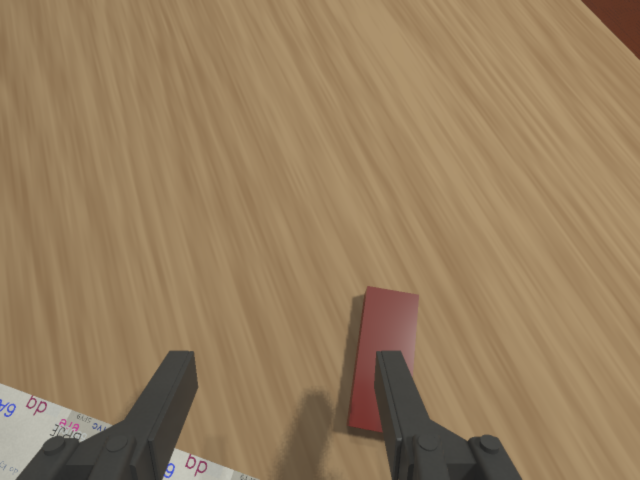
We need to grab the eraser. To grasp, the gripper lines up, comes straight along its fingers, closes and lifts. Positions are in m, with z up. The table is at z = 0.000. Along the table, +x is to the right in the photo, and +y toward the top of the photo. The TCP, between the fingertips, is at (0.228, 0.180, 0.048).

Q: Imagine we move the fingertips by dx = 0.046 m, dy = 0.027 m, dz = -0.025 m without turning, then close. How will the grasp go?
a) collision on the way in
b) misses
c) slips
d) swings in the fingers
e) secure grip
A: b
